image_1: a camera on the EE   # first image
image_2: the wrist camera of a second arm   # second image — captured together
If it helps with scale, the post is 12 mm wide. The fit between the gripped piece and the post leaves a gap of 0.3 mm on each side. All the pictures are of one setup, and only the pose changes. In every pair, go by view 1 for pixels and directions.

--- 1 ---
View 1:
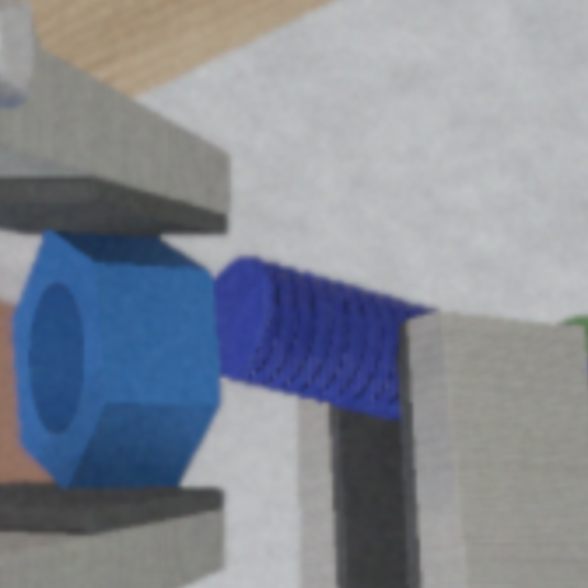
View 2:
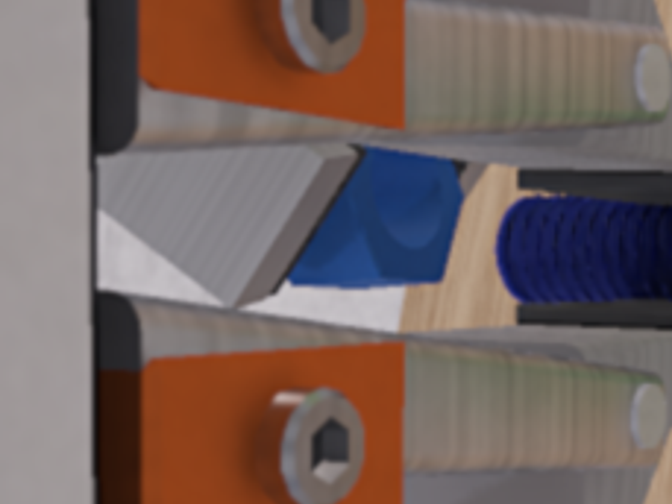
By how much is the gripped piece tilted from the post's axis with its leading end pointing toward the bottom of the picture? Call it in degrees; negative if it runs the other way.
-11
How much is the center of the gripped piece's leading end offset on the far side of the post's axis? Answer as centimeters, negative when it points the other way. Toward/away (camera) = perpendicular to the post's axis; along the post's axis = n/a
-0.80
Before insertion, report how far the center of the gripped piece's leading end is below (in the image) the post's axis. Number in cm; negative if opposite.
+0.52
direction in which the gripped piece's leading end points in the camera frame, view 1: [0.83, -0.02, 0.55]

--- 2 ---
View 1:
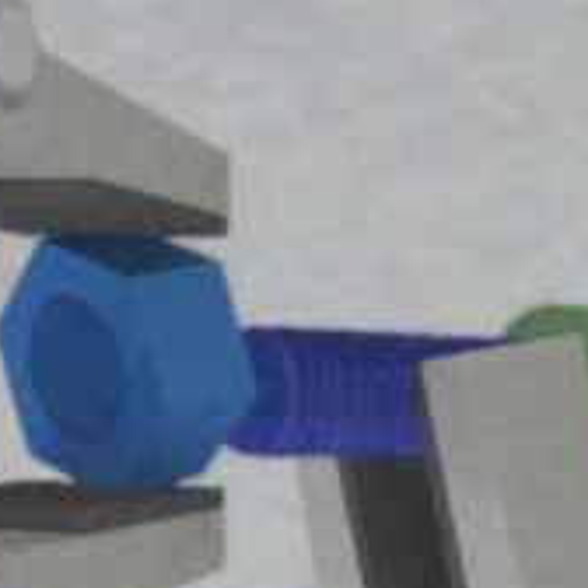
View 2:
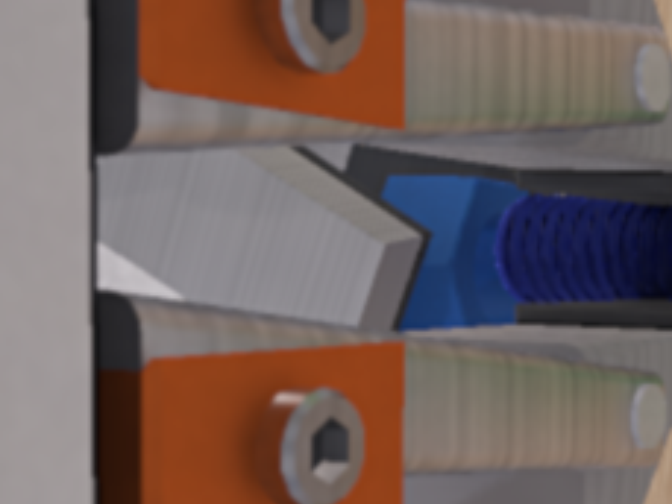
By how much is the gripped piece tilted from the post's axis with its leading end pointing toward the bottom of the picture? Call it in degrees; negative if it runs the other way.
-11
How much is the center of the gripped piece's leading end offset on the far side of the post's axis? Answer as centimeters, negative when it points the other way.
+0.28
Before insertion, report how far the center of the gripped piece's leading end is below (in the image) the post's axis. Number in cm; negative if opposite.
-0.34
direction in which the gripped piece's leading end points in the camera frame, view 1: [0.64, -0.23, 0.73]
